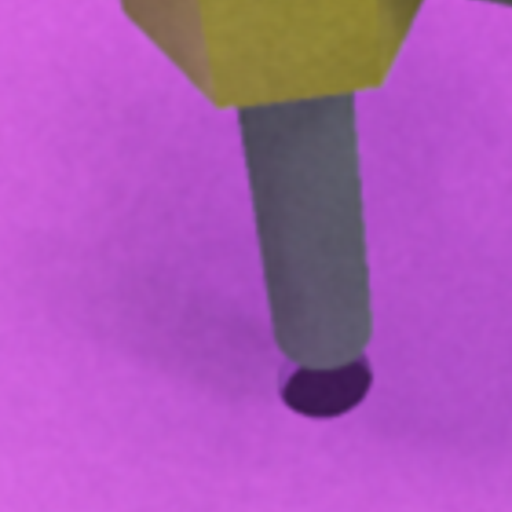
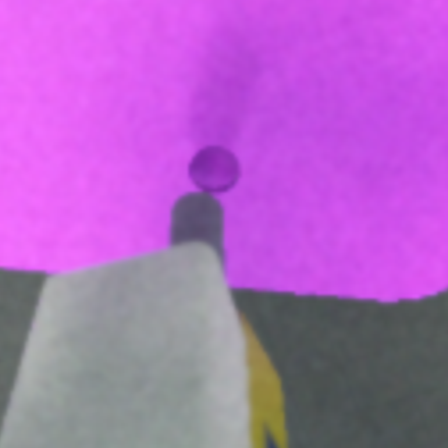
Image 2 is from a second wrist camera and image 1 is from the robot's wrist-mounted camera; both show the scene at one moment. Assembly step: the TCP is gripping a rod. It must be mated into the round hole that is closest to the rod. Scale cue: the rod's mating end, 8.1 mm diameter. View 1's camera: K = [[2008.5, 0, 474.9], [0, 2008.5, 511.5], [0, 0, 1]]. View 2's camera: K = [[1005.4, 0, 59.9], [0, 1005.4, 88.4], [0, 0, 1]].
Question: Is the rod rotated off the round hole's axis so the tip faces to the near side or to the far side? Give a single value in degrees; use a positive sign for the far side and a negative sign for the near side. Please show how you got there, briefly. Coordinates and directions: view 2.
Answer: If it were straight, the rod would be seen about 23° from end-on
It's seen about 28° from end-on
Its rear end leans 28 - 23 = 5° to the far side, so its tip points to the near side
Answer: -5

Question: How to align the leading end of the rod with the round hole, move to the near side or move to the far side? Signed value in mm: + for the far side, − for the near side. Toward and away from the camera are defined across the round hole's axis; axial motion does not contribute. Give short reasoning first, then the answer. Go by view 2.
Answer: View 2: tip at (197, 213), round hole at (214, 170)
View 1: tip at (323, 330), round hole at (324, 377)
Let g be the gap along the axis, d the offset away from view 2's camera, and s the offset to the right in view 2
s ≈ -2.6 mm
In view 2 it looks 6.6 mm out along the axis: 0.35 g + 0.94 d + 0.02 s = 6.6
In view 1 it looks 3.7 mm out along the axis: 0.57 g - 0.43 d + 0.7 s = 3.7
Solving: g = 11.7 mm, d = 2.7 mm
Answer: -2.7

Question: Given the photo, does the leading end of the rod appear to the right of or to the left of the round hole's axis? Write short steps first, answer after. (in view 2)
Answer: Tip at (197, 213), round hole at (214, 170)
Gap along the axis ≈ 11.8 mm
Pushed straight in, it lands at (198, 184)
Its miss has a component of 16.2 px left
Scale that way ≈ 6.14 px/mm
Offset = 16.2 / 6.14 = 2.6 mm
Answer: Left
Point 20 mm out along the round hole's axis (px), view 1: (287, 237)
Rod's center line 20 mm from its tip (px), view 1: (305, 179)
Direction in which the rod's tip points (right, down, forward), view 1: [0.00, 0.47, 0.89]
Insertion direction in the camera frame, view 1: [0.08, 0.49, 0.87]
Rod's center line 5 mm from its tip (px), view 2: (197, 228)
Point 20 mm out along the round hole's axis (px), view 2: (215, 218)
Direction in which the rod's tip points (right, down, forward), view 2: [0.14, -0.36, 0.92]
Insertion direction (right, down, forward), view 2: [0.14, -0.27, 0.95]
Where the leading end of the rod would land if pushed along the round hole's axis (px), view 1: (343, 409)
